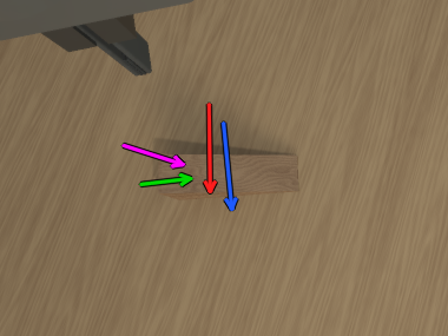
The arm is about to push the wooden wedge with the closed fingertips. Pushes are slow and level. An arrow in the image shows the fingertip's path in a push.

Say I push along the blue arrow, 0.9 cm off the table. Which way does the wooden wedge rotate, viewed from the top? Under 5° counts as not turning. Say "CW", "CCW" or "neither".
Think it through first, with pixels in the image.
The push goes from (223, 123) to (231, 208).
In the image, it goes mostly down.
The center of mass is at (216, 176).
The push's line passes right of the center of mass.
Pushing down, right of the center of mass, turns it clockwise.
Answer: CW
